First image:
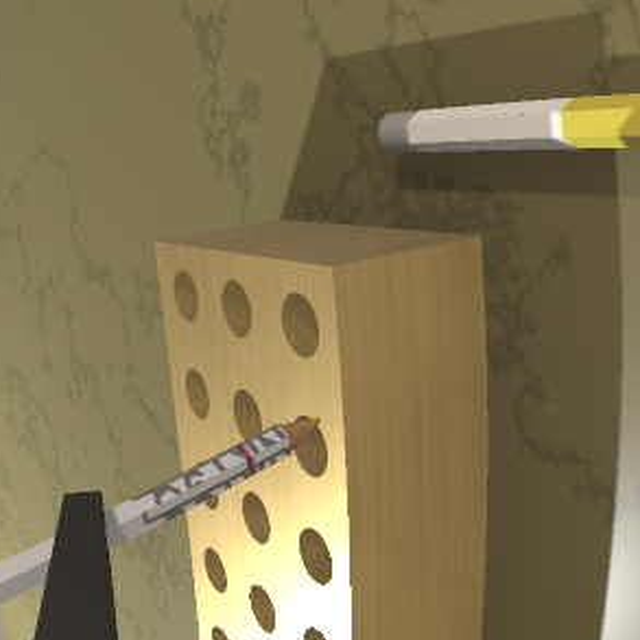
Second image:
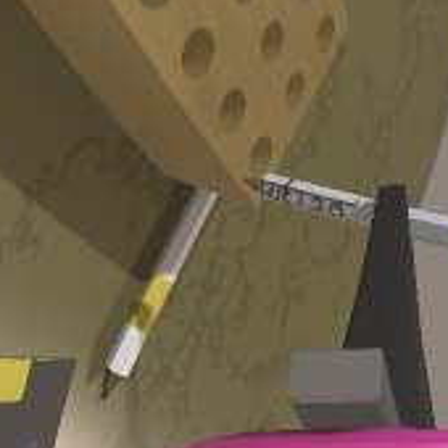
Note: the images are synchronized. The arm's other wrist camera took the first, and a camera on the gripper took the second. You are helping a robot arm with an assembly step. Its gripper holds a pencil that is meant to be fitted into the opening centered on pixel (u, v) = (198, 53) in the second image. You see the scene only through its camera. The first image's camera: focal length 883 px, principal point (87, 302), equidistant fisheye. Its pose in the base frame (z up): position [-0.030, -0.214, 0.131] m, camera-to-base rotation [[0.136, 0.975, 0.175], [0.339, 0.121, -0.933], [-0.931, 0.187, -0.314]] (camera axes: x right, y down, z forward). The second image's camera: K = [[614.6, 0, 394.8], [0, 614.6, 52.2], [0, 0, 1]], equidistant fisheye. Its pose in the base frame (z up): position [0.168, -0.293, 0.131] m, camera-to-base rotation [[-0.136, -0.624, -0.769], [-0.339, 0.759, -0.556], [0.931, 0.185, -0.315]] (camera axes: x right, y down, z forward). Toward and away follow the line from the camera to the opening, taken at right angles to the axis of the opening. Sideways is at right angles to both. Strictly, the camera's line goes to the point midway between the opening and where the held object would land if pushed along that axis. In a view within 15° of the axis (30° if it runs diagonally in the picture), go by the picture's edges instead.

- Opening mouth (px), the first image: (315, 556)
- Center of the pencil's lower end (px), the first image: (320, 419)
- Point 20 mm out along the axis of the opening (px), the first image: (234, 585)
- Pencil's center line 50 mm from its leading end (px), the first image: (82, 543)
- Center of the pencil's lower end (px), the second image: (242, 178)
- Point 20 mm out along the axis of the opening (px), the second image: (265, 69)
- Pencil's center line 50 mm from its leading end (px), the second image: (398, 220)
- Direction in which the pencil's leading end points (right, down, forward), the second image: [-0.88, -0.09, 0.47]
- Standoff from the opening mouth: 6 mm
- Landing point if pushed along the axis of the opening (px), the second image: (223, 172)
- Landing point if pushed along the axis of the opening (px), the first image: (347, 410)

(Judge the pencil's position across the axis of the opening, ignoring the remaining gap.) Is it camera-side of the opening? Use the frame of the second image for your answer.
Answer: No.

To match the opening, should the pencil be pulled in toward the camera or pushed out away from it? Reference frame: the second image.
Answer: Pulled in

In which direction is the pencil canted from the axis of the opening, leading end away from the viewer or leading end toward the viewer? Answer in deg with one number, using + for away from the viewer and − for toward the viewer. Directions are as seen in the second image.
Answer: 11

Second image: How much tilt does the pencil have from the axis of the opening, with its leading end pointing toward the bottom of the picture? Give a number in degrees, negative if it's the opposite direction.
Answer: 3

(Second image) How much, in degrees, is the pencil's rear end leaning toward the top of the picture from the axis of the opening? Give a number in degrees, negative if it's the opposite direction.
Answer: 3

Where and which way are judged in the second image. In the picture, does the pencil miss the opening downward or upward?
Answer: It misses downward in the picture.

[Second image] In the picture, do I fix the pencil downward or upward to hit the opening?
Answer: Fix it upward in the picture.

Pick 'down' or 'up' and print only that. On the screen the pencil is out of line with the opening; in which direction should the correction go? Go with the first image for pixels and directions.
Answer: down

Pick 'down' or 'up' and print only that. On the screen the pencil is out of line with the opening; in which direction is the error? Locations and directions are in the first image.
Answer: up
